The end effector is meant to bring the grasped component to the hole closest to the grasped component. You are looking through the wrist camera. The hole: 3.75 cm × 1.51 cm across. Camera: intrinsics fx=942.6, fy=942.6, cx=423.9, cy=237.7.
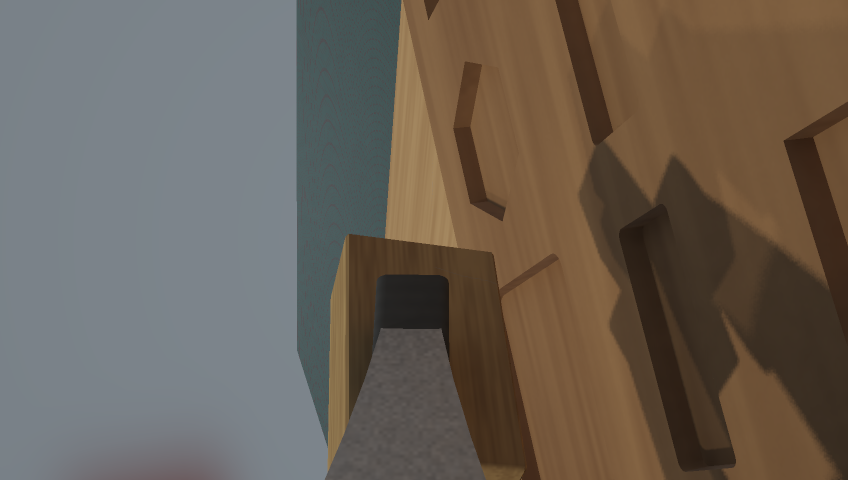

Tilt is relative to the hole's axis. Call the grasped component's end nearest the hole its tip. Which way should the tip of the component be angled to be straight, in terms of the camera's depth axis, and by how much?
Away from the camera, 2.8°
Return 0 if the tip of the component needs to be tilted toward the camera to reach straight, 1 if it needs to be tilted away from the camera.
1
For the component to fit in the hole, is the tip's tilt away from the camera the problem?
No
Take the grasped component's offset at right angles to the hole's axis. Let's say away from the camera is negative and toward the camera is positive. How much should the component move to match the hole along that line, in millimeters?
-1 mm
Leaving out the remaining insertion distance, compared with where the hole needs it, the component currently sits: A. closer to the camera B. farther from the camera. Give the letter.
A
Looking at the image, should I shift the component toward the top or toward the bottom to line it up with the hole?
Shift it toward the top of the image.
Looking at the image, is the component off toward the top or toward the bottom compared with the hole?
It's off toward the bottom of the image.
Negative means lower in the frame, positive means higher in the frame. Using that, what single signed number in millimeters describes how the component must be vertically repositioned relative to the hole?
+1 mm
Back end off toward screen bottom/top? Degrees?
Toward screen top, 15.7°
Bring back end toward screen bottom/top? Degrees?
Toward screen bottom, 15.7°
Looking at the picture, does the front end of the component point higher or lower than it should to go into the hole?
lower
